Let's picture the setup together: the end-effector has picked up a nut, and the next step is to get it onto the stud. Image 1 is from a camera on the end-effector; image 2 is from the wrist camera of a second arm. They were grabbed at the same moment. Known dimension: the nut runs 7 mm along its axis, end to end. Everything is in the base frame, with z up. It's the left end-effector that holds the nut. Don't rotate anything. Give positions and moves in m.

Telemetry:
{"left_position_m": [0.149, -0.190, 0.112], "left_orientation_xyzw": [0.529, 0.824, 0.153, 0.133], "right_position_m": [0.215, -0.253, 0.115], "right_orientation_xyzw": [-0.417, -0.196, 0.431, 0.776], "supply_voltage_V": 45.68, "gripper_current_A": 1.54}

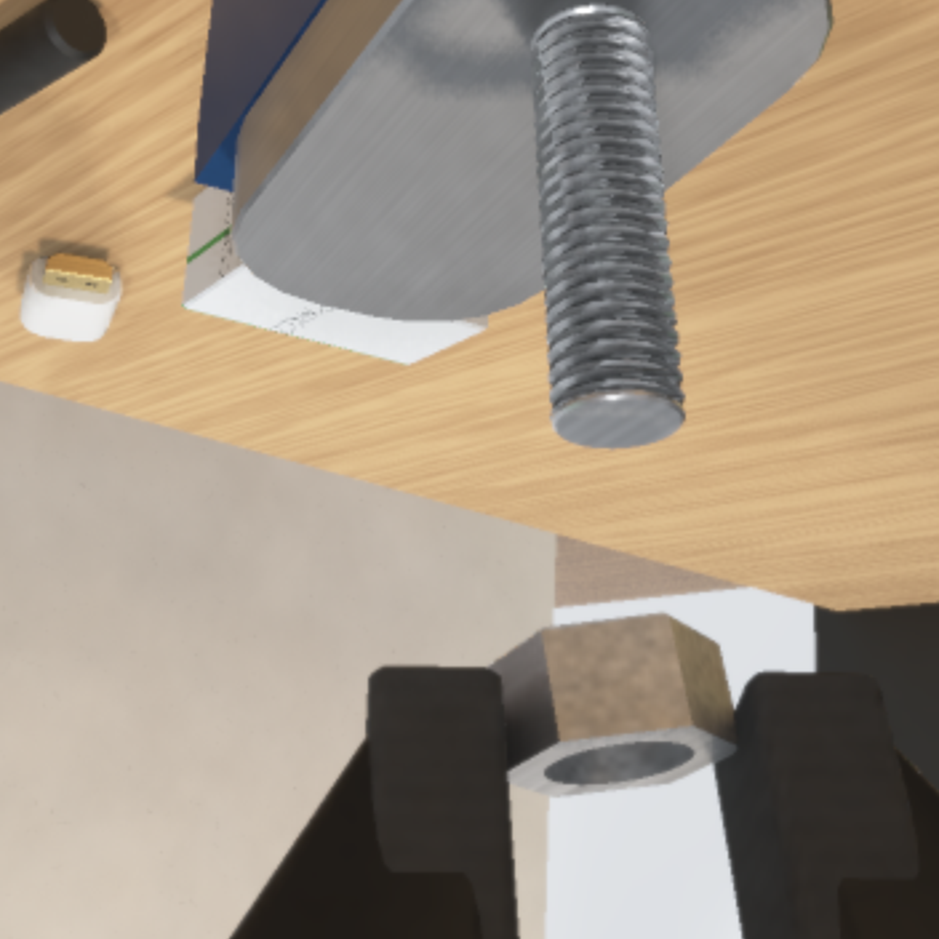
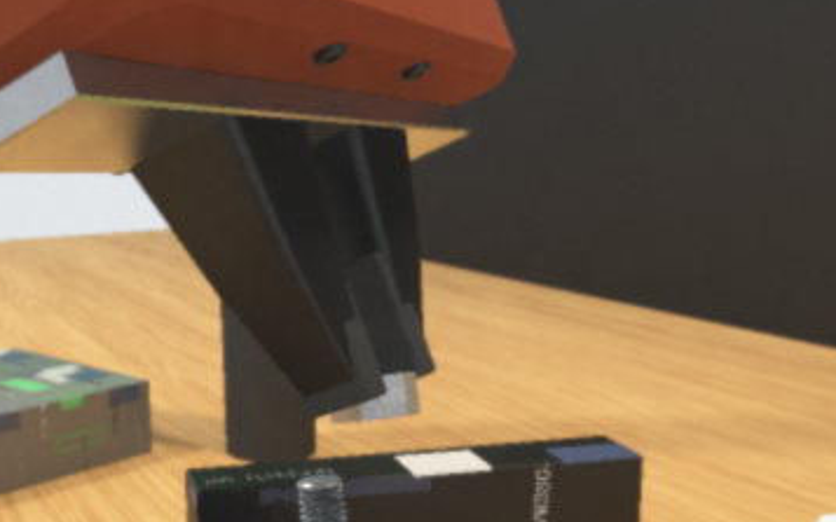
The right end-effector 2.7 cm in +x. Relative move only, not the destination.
[0.027, 0.000, 0.000]
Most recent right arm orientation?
[-0.417, -0.196, 0.431, 0.776]
